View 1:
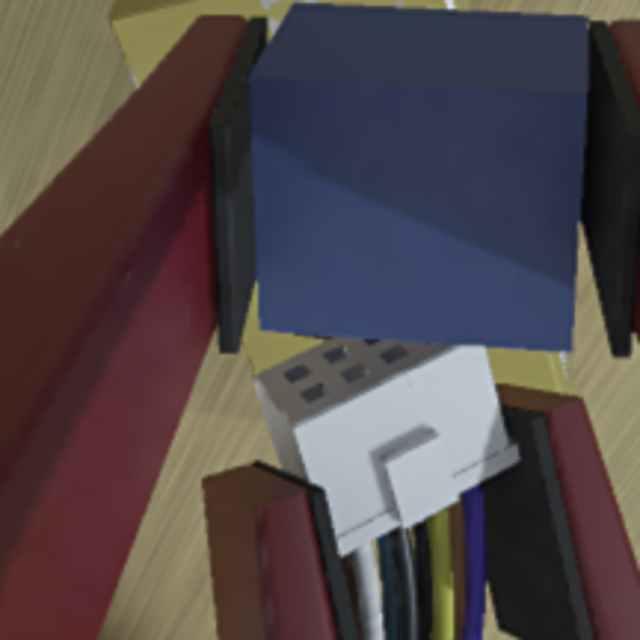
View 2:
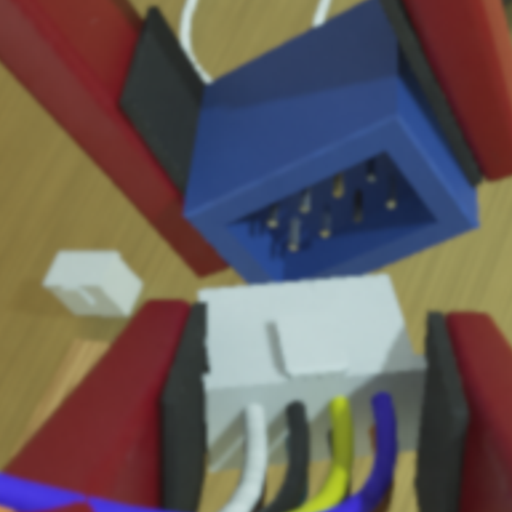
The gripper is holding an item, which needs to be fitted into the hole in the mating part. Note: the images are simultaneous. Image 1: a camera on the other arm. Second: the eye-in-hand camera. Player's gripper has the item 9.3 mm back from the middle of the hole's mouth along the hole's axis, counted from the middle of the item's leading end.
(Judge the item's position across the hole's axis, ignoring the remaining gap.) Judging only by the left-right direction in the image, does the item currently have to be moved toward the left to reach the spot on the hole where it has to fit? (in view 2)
No
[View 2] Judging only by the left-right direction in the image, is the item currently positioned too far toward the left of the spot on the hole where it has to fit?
Yes
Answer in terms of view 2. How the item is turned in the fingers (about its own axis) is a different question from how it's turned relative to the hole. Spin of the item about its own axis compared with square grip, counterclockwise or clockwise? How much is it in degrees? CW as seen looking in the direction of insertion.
0°
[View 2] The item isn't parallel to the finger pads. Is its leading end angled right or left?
Left
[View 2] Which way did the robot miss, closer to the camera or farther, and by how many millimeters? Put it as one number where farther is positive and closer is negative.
+5.7 mm
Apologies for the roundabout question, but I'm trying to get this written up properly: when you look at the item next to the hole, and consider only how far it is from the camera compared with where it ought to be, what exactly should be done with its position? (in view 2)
Move it closer to the camera
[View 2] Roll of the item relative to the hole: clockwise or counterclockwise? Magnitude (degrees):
Clockwise, 34°
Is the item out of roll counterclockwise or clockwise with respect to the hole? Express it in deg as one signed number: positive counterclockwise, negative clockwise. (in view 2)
-34
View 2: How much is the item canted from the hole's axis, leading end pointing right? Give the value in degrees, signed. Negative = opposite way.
-11
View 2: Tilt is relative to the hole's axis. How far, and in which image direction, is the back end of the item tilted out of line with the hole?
11° to the right
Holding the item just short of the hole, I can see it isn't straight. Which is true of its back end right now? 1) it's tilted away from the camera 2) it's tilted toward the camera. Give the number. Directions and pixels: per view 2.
2
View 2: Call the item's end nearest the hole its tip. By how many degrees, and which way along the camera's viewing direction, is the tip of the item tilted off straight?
6° away from the camera
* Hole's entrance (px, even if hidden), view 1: (426, 289)
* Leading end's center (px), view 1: (365, 354)
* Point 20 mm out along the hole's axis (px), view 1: (424, 468)
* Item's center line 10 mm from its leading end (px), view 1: (388, 438)
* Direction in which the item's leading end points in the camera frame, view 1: [-0.22, -0.90, -0.37]
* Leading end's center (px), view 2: (293, 320)
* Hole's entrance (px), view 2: (330, 223)
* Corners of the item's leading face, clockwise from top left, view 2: (198, 288), (387, 272), (381, 350), (202, 366)
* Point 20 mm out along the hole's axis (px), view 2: (324, 361)
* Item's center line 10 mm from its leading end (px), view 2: (307, 384)
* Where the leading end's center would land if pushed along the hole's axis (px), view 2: (297, 260)
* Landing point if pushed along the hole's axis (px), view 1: (364, 270)
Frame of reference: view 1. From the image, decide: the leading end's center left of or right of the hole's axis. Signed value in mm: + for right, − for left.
-5.7
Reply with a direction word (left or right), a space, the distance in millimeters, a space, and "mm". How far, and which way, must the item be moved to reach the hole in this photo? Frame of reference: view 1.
right 5.7 mm
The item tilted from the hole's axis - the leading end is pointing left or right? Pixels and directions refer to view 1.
Left
